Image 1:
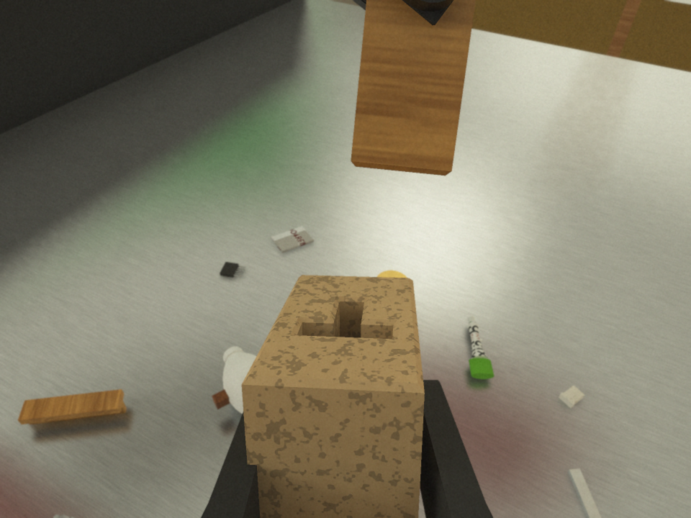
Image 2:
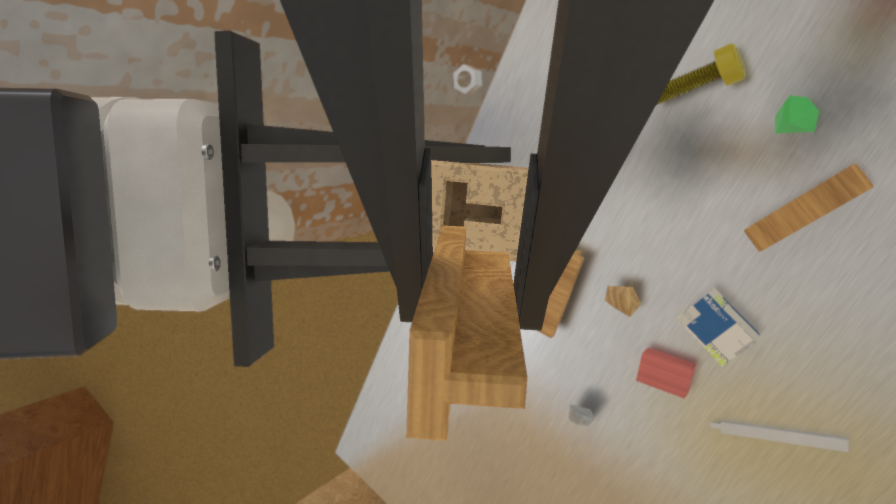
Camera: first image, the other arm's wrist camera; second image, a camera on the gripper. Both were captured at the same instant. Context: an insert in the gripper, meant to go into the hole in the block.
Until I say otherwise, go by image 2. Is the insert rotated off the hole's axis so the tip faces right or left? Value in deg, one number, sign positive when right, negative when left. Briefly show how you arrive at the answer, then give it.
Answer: Tip at [474, 259]
50 mm back along its center line: [469, 340]
If it were straight, that would be at [440, 310]
The difference has a component of 28.9 px right
At about 6.1 px/mm, that's 28.9 / 6.1 = 4.7 mm
Its rear end leans asin(4.7 / 50) = 5° that way, so its tip points left
Final answer: -5
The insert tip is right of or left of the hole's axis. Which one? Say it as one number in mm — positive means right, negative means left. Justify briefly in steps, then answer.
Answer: Tip at [474, 259], hole at [472, 212]
Gap along the axis ≈ 26.1 mm
Pushed straight in, it lands at [484, 244]
Its miss has a component of 12.3 px right
Scale that way ≈ 3.52 px/mm
Offset = 12.3 / 3.52 = 3.5 mm
Final answer: 3.5
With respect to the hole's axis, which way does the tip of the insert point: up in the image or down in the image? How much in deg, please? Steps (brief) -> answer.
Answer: Tip at [474, 259]
50 mm back along its center line: [469, 340]
If it were straight, that would be at [440, 310]
The difference has a component of 29.9 px down in the image
At about 5.97 px/mm, that's 29.9 / 5.97 = 5.0 mm
Its rear end leans asin(5.0 / 50) = 6° that way, so its tip points up in the image
Final answer: up, 6°
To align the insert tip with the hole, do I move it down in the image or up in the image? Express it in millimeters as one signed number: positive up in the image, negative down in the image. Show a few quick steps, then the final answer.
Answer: Tip at [474, 259], hole at [472, 212]
Gap along the axis ≈ 26.1 mm
Pushed straight in, it lands at [484, 244]
Its miss has a component of 30.9 px down in the image
Scale that way ≈ 3.51 px/mm
Offset = 30.9 / 3.51 = 8.8 mm
Final answer: 8.8
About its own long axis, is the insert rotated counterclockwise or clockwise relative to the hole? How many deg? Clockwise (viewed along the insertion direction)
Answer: counterclockwise, 2°
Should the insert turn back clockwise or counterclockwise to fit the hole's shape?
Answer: clockwise
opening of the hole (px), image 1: [348, 315]
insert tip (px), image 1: [398, 169]
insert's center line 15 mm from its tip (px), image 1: [408, 80]
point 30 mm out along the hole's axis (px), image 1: [347, 149]
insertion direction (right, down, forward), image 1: [0.00, 0.95, 0.30]
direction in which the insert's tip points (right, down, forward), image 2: [0.06, -0.25, 0.97]
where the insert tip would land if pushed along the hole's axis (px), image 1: [394, 307]
